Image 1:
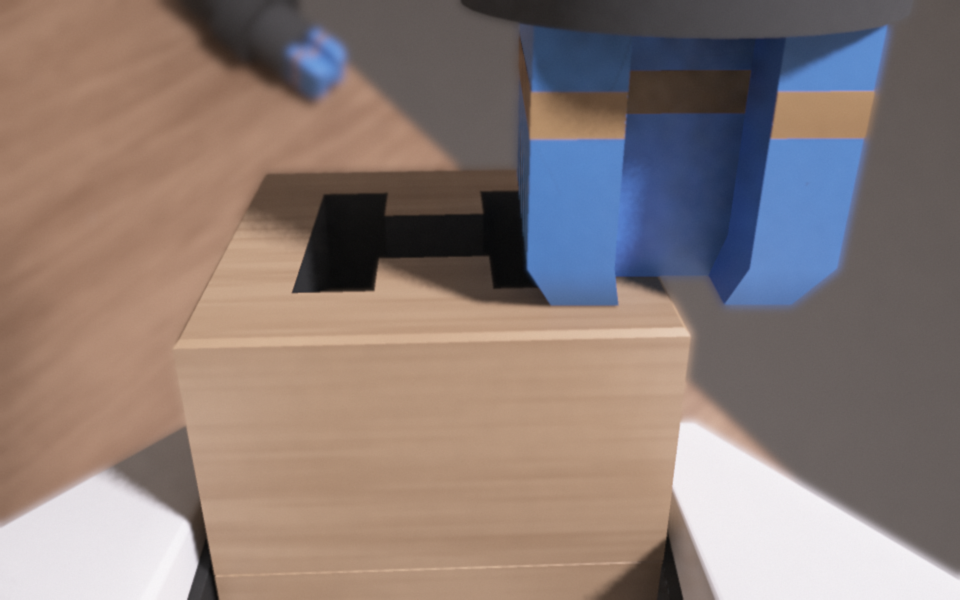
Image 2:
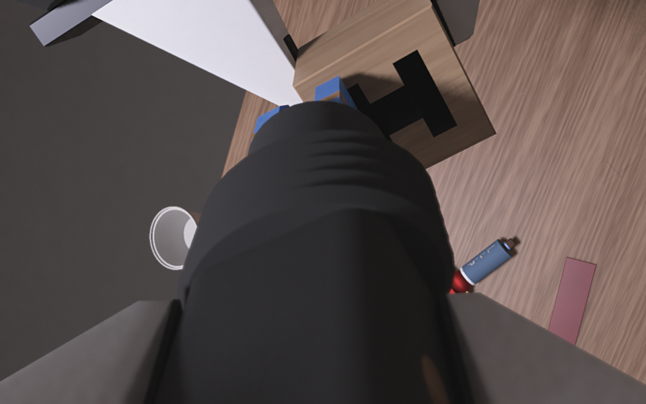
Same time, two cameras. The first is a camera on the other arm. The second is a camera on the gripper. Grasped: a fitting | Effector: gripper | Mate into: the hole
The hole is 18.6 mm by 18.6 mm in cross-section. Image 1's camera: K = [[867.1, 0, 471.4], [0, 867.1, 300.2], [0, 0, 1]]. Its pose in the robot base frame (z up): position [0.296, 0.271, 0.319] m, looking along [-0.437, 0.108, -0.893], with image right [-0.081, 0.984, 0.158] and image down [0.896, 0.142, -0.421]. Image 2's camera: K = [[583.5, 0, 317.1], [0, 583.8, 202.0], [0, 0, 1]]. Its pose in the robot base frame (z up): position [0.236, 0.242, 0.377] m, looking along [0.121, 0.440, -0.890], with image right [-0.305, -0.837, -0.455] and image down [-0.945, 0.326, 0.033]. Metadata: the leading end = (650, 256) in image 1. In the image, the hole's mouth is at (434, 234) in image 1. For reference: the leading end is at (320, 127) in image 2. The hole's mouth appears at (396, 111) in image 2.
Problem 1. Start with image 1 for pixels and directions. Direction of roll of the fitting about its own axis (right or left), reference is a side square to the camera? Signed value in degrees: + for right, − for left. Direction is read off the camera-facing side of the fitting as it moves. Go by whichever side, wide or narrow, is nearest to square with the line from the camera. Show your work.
Across its leading end, its midline runs from (543, 256) to (757, 256)
Square to the camera, that would run from (544, 247) to (761, 265)
So it's rolled about 12° right
Final answer: 12
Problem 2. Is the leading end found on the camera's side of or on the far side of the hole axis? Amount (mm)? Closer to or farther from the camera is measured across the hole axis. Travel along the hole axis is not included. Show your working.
Image 1: leading end at (650, 256), hole at (434, 234)
Image 2: leading end at (320, 127), hole at (396, 111)
Let g be the gap along the axis, d the offset away from image 1's camera, and s the offset to the right in image 1
s ≈ 15.7 mm
In image 1 it looks -1.9 mm out along the axis: 0.92 g + 0.39 d - 0.05 s = -1.9
In image 2 it looks -0.6 mm out along the axis: 0.4 g + 0.9 d + 0.14 s = -0.6
Solving: g = 0.1 mm, d = -3.2 mm
Final answer: Camera's side, 3.2 mm
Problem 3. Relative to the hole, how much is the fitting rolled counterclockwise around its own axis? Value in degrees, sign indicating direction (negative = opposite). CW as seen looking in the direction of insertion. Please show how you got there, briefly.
Across its leading end, its midline runs from (543, 256) to (757, 256)
Matched to the hole, that would run from (544, 258) to (756, 253)
So it's rolled about 3° clockwise
Final answer: -3
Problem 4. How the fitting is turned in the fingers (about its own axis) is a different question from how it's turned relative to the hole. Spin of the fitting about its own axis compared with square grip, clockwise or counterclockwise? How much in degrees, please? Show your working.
Across its leading end, its midline runs from (543, 256) to (757, 256)
Square in the fingers, that would run from (551, 237) to (759, 277)
So it's rolled about 27° counterclockwise
Final answer: Counterclockwise, 27 degrees
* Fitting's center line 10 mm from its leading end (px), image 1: (664, 116)
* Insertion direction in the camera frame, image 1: [0.01, 0.89, 0.46]
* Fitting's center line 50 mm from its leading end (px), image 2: (313, 282)
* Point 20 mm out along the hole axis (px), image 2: (407, 156)
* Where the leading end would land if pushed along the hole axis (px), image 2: (320, 127)
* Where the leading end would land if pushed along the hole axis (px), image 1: (650, 258)
